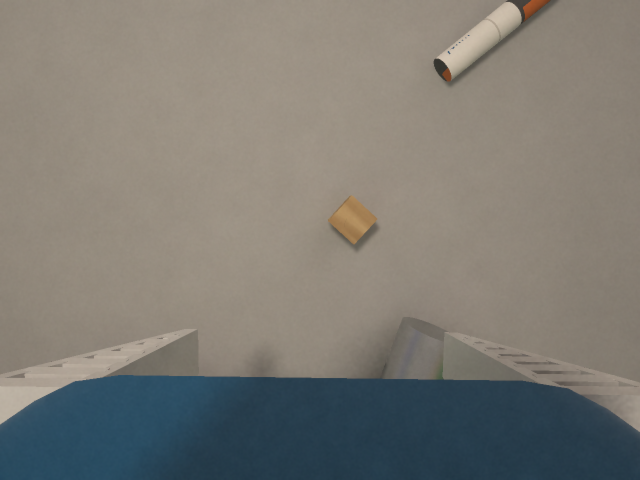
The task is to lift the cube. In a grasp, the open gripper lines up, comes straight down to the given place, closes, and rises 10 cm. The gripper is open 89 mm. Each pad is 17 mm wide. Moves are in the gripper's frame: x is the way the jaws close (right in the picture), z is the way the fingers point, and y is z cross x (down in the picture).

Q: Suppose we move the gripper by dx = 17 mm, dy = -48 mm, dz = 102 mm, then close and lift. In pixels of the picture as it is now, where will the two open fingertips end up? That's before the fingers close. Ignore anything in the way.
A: (278, 212) and (423, 214)

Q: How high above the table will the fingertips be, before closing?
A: 12 mm

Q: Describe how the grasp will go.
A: It's held firmly, and lifts cleanly.
